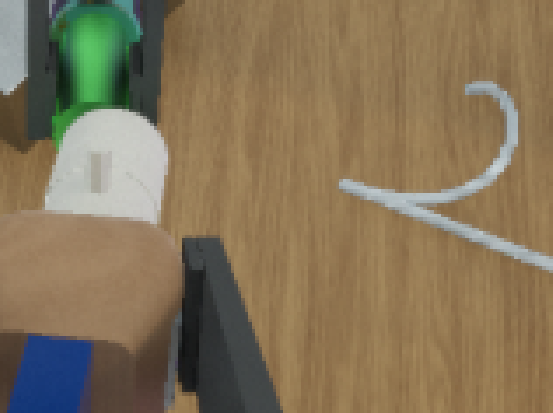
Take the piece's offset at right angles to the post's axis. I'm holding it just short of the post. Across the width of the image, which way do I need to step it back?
To the left.
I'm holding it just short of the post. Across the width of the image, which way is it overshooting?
To the right.
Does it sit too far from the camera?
Yes.
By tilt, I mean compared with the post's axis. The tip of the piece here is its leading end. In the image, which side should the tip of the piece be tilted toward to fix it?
Left
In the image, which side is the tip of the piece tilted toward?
Right
